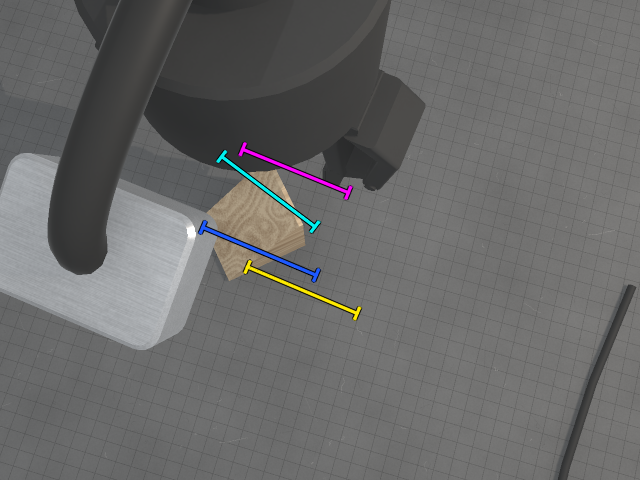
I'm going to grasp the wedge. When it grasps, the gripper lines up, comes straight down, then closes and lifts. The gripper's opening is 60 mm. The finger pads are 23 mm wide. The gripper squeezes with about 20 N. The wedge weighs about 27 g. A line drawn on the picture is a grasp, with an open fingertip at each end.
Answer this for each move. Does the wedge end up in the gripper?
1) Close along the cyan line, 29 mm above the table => Yes.
